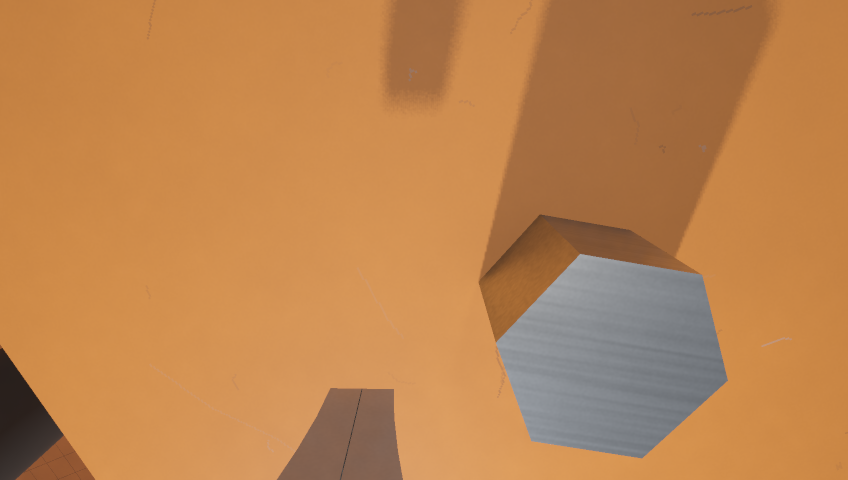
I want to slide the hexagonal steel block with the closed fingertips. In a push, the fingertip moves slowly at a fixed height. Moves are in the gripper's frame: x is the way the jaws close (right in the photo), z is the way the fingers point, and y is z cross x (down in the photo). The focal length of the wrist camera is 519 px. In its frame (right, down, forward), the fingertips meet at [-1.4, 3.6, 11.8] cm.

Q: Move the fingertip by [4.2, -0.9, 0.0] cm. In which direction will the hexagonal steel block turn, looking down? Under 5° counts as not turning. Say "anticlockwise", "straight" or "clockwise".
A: straight

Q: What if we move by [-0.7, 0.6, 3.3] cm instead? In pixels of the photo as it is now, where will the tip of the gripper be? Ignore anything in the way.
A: [351, 354]

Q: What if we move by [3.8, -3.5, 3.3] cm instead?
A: [516, 219]

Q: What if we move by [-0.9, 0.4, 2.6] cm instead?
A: [342, 359]

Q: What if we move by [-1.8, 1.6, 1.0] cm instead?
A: [297, 431]

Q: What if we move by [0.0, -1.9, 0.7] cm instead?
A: [365, 310]

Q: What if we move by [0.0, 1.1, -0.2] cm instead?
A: [362, 446]
